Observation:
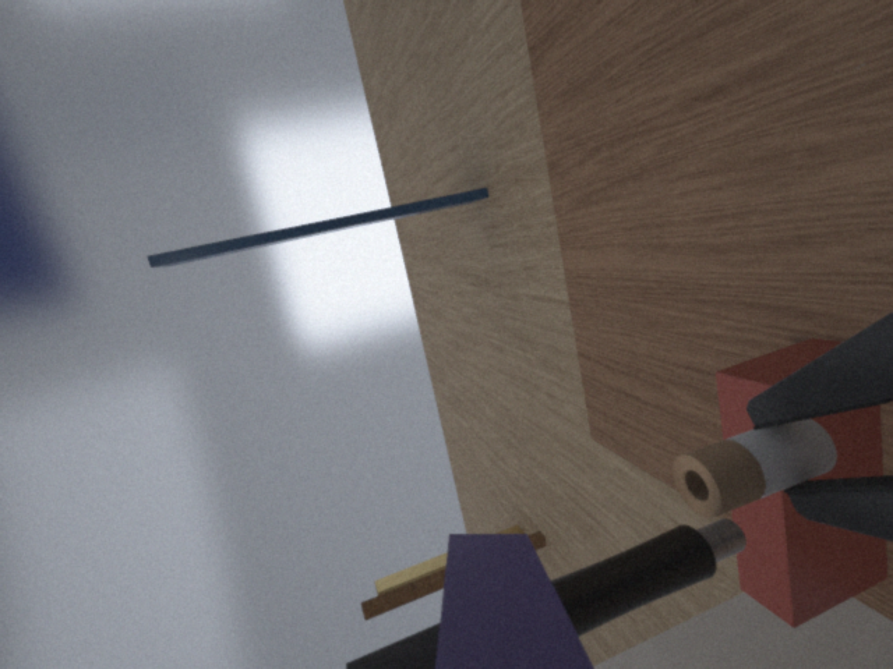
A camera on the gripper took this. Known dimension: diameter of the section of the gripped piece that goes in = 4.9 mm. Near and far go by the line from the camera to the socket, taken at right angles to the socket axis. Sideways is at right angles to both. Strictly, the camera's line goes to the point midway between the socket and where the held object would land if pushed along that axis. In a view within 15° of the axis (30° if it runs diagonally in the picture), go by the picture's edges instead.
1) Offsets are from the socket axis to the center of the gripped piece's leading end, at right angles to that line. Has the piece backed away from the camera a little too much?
No
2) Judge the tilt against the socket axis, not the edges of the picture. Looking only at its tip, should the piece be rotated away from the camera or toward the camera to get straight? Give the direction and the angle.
Toward the camera, 8°
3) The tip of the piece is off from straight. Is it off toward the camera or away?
away
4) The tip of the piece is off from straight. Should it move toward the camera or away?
toward
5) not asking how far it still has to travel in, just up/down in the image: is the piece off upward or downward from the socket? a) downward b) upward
a
